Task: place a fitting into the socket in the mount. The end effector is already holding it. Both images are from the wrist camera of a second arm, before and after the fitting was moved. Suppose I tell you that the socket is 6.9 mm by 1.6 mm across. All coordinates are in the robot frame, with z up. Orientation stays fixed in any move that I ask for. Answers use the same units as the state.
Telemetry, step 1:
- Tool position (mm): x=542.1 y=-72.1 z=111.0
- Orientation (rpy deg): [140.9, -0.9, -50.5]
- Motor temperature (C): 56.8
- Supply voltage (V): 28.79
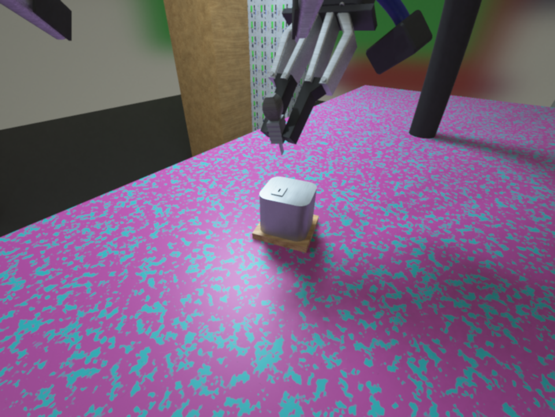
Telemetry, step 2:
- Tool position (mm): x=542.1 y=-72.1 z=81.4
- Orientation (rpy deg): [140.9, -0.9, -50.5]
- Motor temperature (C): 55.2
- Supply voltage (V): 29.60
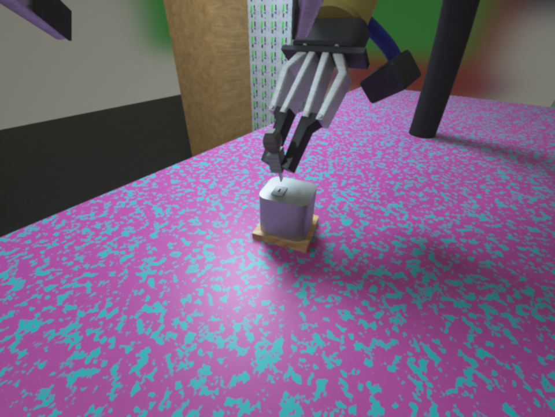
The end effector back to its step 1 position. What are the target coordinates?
x=542.1 y=-72.1 z=111.0
